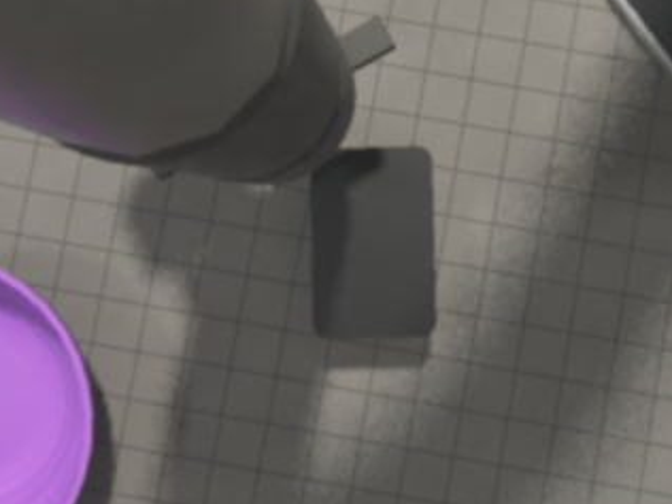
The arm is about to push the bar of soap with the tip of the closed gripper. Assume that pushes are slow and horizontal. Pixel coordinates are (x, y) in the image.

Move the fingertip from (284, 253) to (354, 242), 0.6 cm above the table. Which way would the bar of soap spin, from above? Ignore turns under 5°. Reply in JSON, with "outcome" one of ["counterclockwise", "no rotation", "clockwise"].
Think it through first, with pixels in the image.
In the image, it goes mostly right.
The center of mass is at (375, 240).
The push's line passes through the center of mass.
Pushing right, through the center of mass, slides it with almost no turn.
Answer: {"outcome": "no rotation"}
